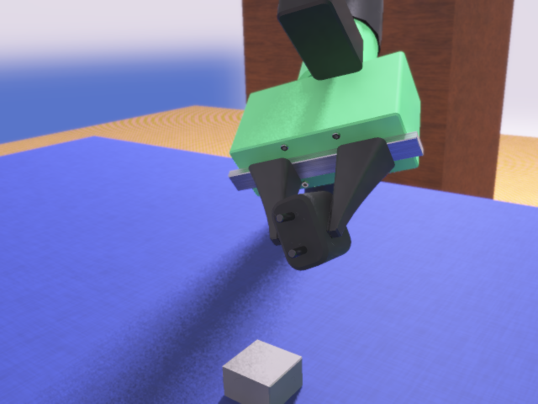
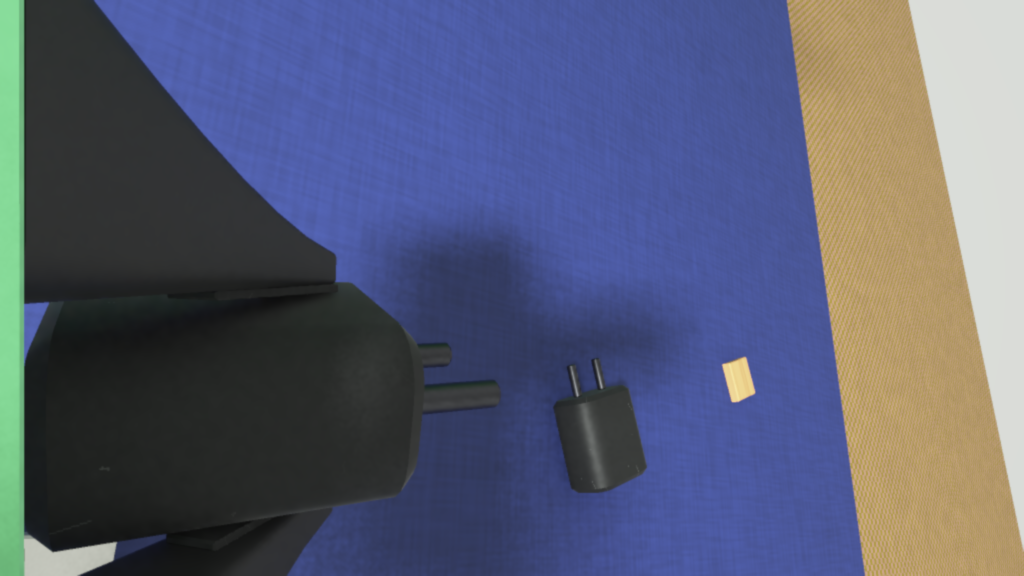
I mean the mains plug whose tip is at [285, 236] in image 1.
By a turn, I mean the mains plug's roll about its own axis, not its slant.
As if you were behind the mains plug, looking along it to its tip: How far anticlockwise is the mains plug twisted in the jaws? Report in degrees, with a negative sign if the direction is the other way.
-11
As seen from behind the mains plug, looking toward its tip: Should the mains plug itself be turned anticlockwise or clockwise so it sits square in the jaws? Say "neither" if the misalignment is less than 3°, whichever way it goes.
anticlockwise
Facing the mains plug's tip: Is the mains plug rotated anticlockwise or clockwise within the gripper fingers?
anticlockwise
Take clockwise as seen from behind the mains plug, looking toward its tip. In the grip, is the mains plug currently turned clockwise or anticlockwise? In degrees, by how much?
clockwise, 11°
